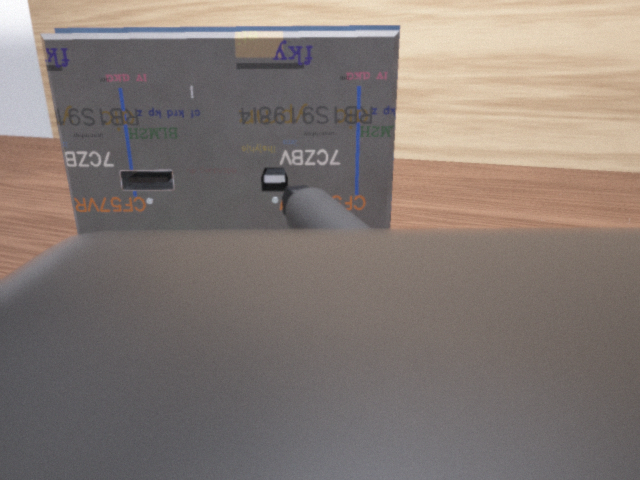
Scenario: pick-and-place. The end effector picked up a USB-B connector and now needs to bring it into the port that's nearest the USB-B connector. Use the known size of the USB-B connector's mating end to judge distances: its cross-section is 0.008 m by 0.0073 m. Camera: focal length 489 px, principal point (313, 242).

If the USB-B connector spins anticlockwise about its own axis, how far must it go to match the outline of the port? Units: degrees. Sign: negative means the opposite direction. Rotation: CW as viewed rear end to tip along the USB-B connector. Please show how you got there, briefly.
Across its tip, its midline runs from (281, 199) to (309, 197)
Matched to the port, that would run from (281, 199) to (309, 197)
So it's rolled about 0°
Answer: 0

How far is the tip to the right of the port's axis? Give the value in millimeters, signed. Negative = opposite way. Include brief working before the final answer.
Tip at (296, 198), port at (274, 179)
Gap along the axis ≈ 21.8 mm
Pushed straight in, it lands at (298, 180)
Its miss has a component of 24.0 px to the right
Scale that way ≈ 3.16 px/mm
Offset = 24.0 / 3.16 = 7.6 mm
Answer: 7.6

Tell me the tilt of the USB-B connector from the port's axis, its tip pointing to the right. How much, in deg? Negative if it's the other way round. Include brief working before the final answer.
Tip at (296, 198)
20 mm back along its center line: (317, 220)
If it were straight, that would be at (292, 220)
The difference has a component of 24.8 px to the right
At about 4.22 px/mm, that's 24.8 / 4.22 = 5.9 mm
Its rear end leans asin(5.9 / 20) = 17° that way, so its tip points to the left
Answer: -17

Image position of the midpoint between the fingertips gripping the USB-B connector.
(352, 258)

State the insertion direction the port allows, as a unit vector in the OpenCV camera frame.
[0.00, -0.35, 0.94]

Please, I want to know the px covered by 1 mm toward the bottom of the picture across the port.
3.1

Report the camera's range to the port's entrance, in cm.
15.7 cm

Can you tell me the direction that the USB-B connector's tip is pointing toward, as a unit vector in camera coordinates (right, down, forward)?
[-0.29, -0.34, 0.89]

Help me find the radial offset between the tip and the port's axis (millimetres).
7.6 mm
